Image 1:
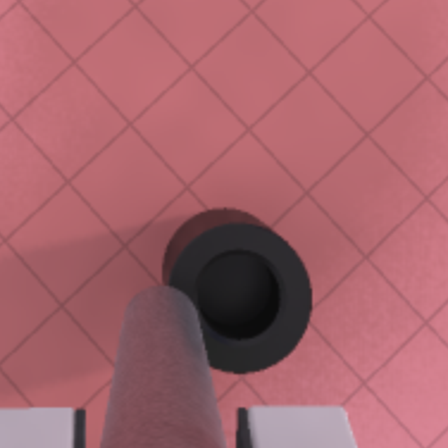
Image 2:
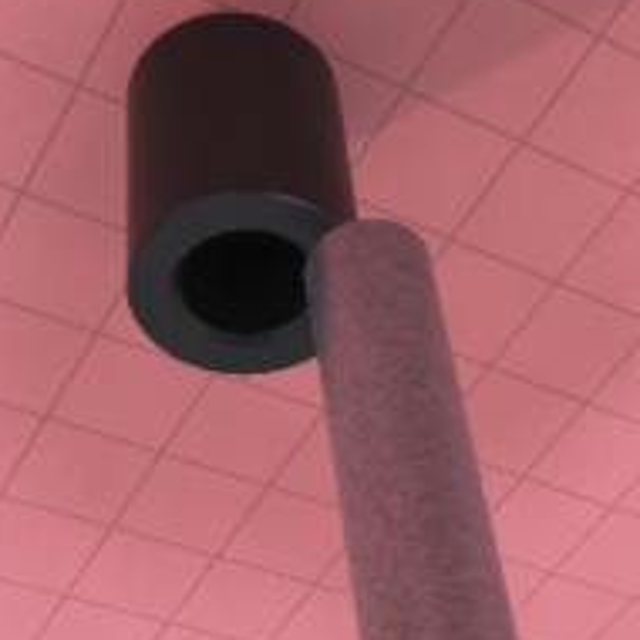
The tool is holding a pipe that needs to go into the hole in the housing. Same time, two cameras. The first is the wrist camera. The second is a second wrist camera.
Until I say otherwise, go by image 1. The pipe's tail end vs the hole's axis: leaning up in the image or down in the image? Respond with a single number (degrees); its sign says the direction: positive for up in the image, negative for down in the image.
1

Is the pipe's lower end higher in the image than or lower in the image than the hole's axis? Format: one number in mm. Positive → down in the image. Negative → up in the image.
4

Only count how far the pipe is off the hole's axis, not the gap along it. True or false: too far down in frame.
True
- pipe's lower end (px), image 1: (160, 325)
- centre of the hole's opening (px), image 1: (239, 297)
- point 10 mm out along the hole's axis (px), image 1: (244, 306)
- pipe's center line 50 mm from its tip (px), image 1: (161, 381)
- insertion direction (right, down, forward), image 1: [0.01, 0.16, 0.99]
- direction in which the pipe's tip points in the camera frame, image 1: [0.02, 0.17, 0.99]
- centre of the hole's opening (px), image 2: (248, 289)
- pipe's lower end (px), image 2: (368, 269)
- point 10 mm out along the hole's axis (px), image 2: (252, 346)
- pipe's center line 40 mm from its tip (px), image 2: (418, 535)
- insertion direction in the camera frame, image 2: [-0.16, -0.70, 0.69]
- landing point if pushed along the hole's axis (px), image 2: (362, 228)
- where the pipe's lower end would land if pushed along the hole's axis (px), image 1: (159, 318)

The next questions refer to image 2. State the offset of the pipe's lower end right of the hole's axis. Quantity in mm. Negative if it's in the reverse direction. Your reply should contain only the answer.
14

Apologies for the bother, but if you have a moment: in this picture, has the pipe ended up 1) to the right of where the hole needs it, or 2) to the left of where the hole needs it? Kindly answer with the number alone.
1
